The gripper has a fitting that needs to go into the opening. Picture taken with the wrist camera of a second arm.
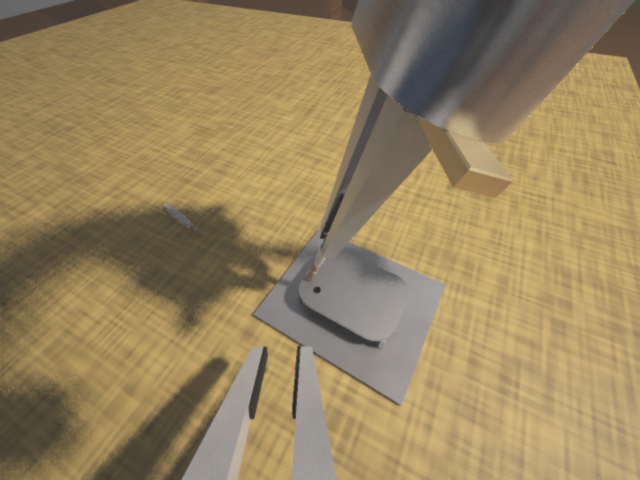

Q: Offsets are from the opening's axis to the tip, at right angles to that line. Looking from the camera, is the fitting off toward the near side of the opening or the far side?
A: Far side
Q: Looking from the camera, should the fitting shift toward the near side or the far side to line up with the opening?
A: Near side
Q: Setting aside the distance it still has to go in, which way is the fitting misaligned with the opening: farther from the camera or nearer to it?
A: Farther
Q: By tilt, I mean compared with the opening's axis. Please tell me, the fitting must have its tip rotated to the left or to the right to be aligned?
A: To the right.
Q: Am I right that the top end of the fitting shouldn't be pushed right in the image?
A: Yes
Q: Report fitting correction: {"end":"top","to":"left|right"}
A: {"end":"top","to":"left"}
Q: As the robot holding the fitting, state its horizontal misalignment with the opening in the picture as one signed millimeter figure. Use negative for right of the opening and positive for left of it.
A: +4.5 mm
